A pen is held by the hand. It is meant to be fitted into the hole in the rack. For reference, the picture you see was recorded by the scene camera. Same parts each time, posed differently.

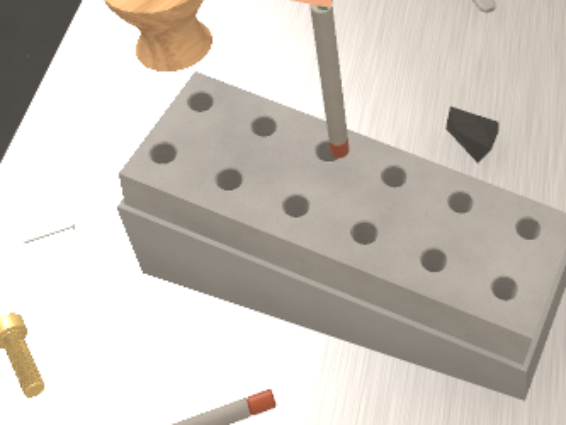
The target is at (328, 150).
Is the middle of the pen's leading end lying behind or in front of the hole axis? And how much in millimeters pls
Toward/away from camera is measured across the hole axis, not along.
In front, 1 mm
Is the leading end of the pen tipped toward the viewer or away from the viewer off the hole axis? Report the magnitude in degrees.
Away, 3°
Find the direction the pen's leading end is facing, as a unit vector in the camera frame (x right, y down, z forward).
[-0.04, 0.63, 0.78]

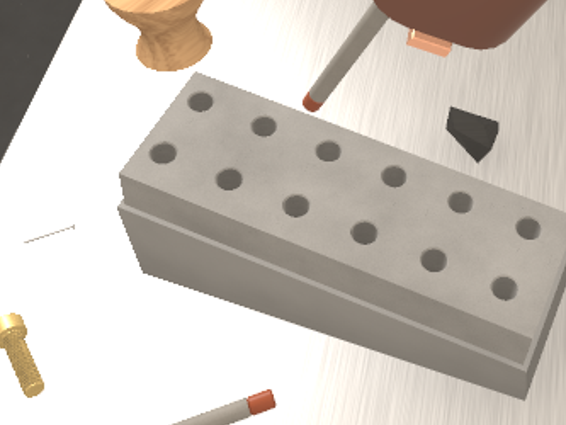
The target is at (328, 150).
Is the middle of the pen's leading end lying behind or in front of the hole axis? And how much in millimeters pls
Behind, 10 mm
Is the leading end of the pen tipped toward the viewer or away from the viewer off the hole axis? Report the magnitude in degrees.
Away, 14°
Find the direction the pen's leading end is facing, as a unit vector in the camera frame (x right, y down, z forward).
[-0.42, 0.43, 0.80]

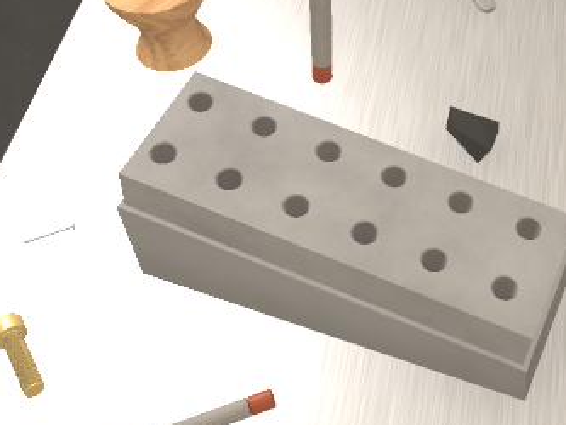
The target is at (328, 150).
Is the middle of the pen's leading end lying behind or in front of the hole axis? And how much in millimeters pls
Behind, 1 mm
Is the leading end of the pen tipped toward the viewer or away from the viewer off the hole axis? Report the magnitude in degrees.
Away, 1°
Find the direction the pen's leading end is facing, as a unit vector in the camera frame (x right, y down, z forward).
[-0.10, 0.65, 0.76]

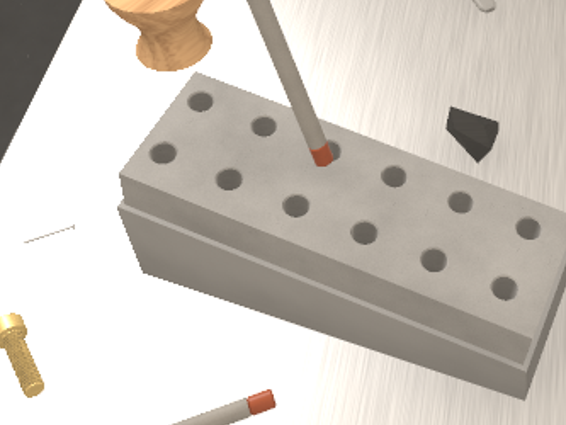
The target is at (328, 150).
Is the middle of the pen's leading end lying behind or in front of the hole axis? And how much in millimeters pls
In front, 8 mm
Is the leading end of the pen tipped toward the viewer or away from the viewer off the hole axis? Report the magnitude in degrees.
Toward, 14°
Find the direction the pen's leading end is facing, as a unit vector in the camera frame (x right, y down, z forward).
[0.21, 0.79, 0.58]

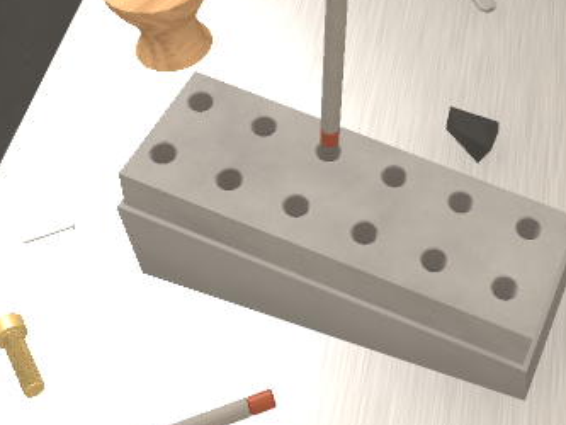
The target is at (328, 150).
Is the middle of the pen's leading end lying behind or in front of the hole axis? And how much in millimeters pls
0 mm
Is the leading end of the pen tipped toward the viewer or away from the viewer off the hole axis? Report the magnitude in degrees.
0°
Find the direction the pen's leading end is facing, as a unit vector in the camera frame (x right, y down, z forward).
[-0.14, 0.66, 0.74]

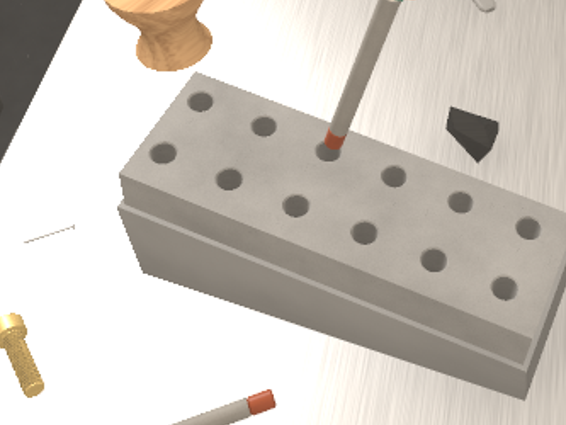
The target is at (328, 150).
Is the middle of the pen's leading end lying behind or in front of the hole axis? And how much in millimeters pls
0 mm
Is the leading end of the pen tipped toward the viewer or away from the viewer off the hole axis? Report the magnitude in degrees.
Away, 1°
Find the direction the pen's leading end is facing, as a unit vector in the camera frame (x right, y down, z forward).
[-0.33, 0.63, 0.71]

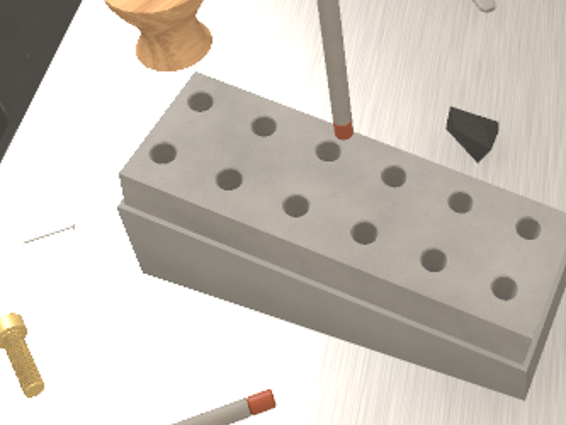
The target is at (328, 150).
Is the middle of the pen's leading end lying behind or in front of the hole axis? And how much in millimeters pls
Behind, 2 mm
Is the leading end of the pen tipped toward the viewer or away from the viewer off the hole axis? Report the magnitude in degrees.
Toward, 1°
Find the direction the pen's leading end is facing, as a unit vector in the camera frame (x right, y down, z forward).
[-0.03, 0.67, 0.74]
